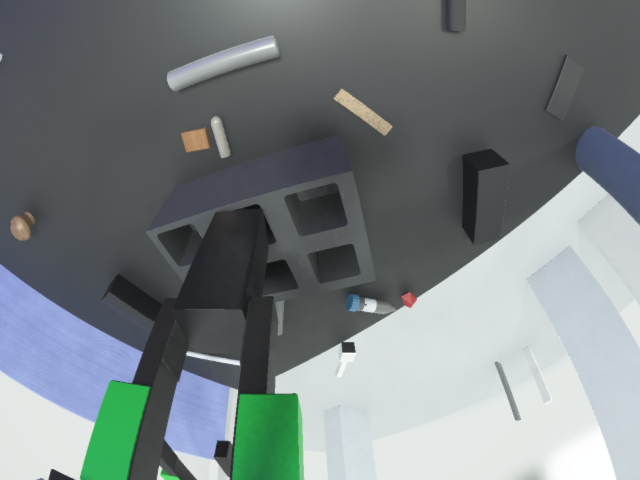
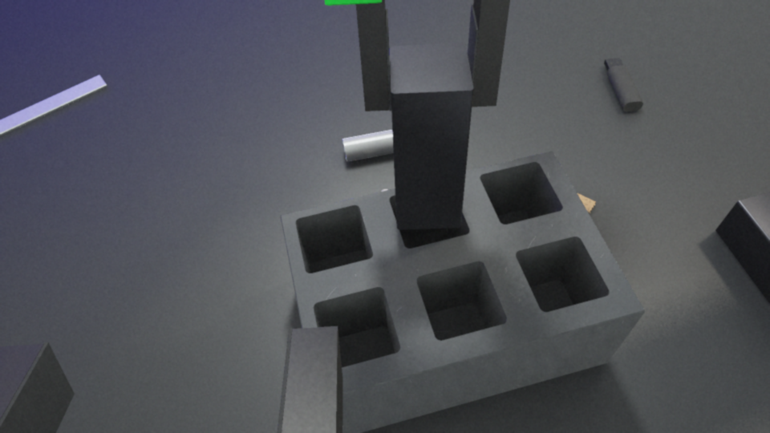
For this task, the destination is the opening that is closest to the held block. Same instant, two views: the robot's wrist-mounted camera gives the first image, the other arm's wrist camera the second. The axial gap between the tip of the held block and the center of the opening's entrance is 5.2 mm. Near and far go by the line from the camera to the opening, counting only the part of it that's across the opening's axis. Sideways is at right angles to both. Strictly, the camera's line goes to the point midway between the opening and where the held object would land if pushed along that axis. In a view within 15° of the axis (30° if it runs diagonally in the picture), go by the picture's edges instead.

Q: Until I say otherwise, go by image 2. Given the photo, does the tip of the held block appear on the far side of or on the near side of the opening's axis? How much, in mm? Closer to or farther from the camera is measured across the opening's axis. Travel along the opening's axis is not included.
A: 2.9 mm to the far side
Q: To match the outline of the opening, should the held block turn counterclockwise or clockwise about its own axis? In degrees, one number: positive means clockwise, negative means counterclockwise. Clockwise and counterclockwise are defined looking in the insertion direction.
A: -14
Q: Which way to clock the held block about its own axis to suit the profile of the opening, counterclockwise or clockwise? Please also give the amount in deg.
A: 14° counterclockwise
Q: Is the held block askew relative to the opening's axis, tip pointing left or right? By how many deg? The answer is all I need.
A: 0°
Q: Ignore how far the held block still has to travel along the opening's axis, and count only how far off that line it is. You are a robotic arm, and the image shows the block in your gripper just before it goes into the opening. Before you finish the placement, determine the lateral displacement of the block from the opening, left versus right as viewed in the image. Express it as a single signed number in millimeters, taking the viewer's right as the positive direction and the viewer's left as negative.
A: -0.9 mm
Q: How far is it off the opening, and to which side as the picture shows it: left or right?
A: 0.9 mm to the left
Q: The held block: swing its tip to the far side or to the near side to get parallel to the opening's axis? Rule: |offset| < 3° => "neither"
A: Far side
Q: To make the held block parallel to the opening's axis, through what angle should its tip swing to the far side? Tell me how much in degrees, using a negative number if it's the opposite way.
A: 5
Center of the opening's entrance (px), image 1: (245, 230)
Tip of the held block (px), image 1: (242, 231)
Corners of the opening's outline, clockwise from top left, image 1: (212, 216), (258, 203), (277, 242), (233, 253)
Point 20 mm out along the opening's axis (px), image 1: (240, 248)
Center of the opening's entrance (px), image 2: (428, 214)
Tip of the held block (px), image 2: (427, 204)
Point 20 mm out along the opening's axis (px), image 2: (429, 192)
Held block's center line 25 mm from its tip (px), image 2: (427, 171)
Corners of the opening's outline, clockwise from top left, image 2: (388, 196), (449, 182), (471, 233), (405, 249)
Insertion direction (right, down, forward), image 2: [0.05, 0.57, 0.82]
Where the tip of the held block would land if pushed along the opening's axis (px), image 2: (427, 210)
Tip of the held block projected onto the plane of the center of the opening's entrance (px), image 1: (243, 226)
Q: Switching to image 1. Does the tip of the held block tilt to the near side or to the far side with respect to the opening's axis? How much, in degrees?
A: 5° to the far side
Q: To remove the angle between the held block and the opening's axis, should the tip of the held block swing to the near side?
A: Yes
